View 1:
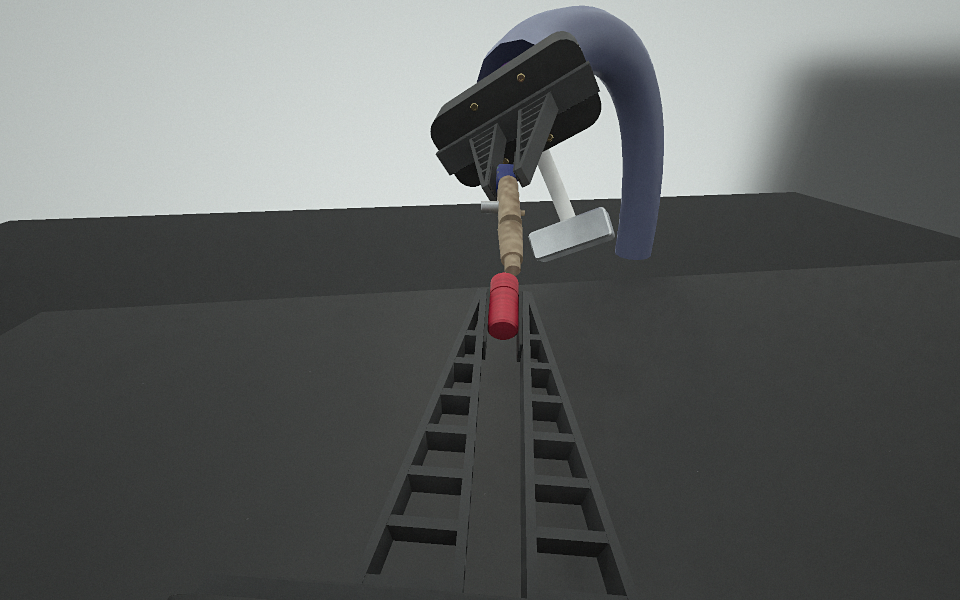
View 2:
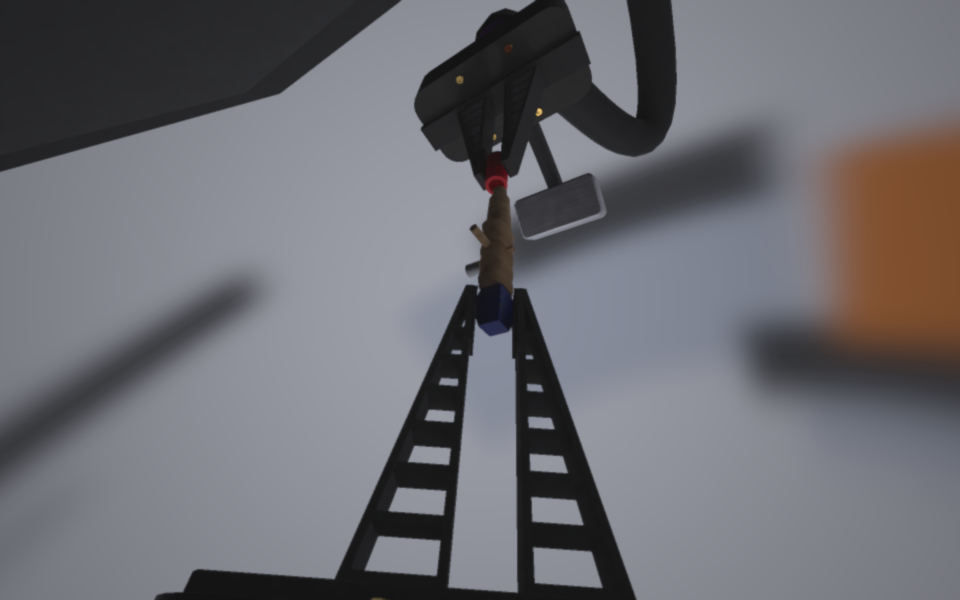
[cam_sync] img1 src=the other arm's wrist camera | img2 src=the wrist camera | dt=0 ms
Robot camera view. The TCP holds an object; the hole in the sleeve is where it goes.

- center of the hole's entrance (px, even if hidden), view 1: [504, 283]
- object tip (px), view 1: [512, 270]
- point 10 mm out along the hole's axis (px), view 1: [505, 266]
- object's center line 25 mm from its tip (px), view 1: [510, 229]
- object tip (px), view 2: [499, 191]
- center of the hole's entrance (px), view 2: [496, 185]
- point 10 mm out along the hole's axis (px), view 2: [495, 198]
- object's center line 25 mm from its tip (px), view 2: [498, 232]
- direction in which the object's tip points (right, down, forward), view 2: [0.06, -0.82, 0.58]
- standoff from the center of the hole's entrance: 10.1 mm
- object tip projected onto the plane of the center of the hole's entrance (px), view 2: [500, 179]
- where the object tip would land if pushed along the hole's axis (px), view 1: [512, 287]
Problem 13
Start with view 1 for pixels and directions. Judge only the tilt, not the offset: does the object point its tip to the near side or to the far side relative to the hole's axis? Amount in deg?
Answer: 6.0° to the far side
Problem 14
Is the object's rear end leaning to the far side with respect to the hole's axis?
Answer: no
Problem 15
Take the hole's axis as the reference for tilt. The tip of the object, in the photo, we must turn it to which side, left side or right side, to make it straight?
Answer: left
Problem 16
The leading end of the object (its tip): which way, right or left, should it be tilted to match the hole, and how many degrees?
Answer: Left, 3.3°
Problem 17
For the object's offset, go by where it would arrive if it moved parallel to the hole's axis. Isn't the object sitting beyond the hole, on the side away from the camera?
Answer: Yes
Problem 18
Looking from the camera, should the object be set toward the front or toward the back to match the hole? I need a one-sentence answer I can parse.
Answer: It should be set toward the front.
